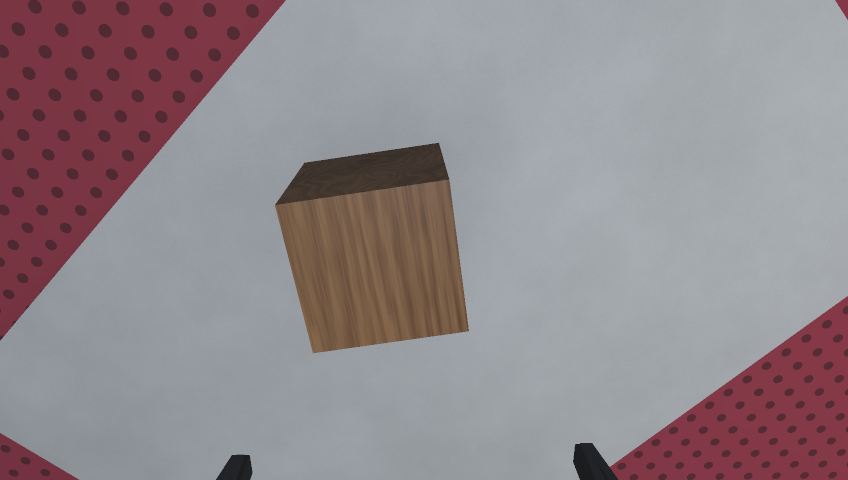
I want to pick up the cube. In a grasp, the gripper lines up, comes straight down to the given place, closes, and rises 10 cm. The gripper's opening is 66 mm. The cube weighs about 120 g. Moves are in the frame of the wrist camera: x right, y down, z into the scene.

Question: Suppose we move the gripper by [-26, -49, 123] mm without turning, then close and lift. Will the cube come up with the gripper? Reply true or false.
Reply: false
